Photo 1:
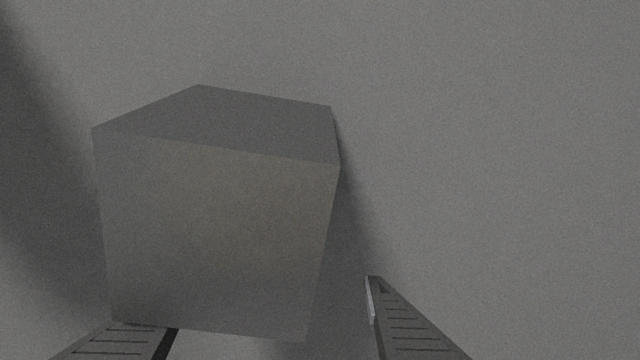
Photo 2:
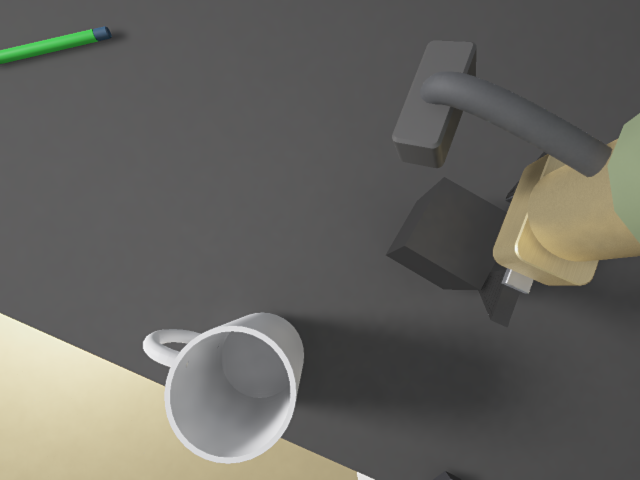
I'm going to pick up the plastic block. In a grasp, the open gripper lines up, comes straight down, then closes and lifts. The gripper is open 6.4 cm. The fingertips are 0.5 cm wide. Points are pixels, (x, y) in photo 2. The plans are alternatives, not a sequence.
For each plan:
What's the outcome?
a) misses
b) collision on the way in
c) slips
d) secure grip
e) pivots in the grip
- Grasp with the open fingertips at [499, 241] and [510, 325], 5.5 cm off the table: b
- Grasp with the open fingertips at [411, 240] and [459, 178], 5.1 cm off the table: b
